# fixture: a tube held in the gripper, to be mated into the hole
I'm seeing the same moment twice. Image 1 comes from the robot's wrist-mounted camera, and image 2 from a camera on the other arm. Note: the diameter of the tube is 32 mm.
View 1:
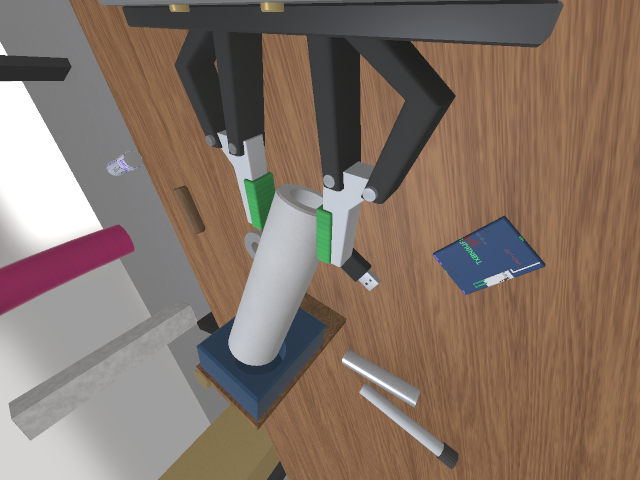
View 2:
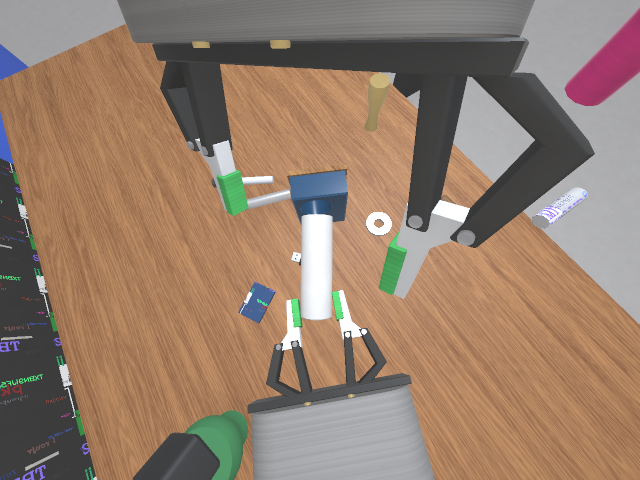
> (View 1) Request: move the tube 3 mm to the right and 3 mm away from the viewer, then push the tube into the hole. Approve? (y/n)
No. Tilt the tube's rear end 14° to the left and 5° toward the viewer, pivoting on its tip. Then make that move, and slide it straight in.
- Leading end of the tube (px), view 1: [254, 342]
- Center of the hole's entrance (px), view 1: [259, 349]
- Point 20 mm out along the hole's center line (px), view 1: [259, 330]
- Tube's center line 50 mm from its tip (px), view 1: [278, 282]
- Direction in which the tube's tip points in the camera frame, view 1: [-0.36, 0.82, 0.44]
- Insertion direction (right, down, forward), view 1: [-0.14, 0.80, 0.58]
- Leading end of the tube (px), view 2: [317, 217]
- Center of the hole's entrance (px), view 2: [316, 208]
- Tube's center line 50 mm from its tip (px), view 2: [316, 265]
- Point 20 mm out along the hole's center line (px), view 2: [318, 225]
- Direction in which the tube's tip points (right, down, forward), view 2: [0.01, -1.00, 0.07]
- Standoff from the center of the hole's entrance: 12 mm
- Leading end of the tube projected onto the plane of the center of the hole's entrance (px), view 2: [315, 206]
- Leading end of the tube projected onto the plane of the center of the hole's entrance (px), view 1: [254, 353]
